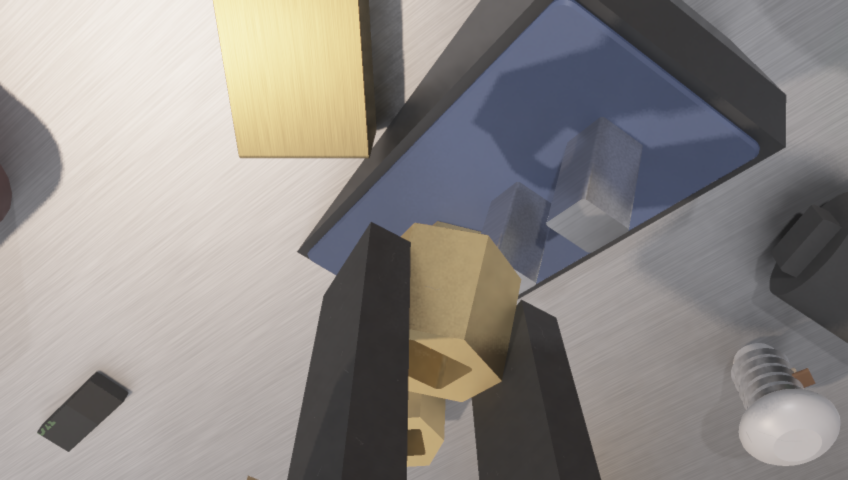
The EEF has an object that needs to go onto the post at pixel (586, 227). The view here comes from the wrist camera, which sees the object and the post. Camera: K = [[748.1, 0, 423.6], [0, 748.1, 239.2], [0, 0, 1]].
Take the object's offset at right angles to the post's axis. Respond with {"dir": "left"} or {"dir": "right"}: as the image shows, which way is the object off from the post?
{"dir": "left"}
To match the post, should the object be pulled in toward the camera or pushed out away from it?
Pushed out
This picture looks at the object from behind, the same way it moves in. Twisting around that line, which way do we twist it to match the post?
Clockwise.
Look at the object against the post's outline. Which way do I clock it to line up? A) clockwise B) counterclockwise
A
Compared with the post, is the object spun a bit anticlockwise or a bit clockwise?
anticlockwise
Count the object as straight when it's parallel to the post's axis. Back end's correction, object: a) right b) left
b
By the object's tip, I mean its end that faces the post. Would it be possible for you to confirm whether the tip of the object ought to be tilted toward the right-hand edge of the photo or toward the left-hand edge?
It ought to be tilted toward the right-hand edge.
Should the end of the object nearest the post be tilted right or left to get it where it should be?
right
